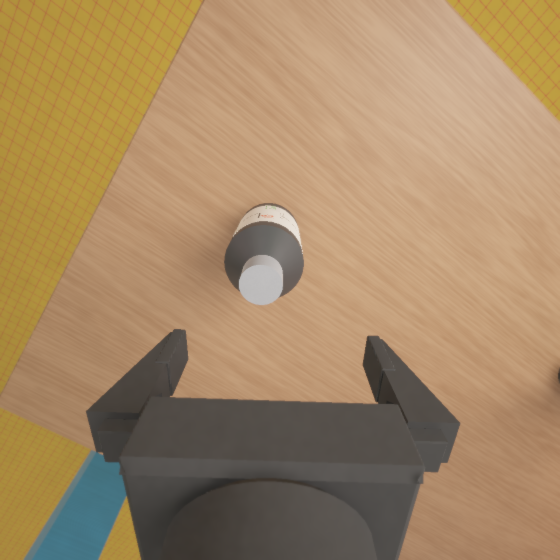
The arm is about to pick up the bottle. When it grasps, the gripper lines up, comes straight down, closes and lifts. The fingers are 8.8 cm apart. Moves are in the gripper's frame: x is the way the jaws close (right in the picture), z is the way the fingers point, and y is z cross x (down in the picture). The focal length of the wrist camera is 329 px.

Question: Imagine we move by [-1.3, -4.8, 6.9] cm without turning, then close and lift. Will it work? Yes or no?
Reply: No

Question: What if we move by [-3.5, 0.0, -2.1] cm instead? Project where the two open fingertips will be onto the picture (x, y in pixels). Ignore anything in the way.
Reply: [95, 369] and [295, 375]

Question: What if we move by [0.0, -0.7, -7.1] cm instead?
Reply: [119, 463] and [423, 473]
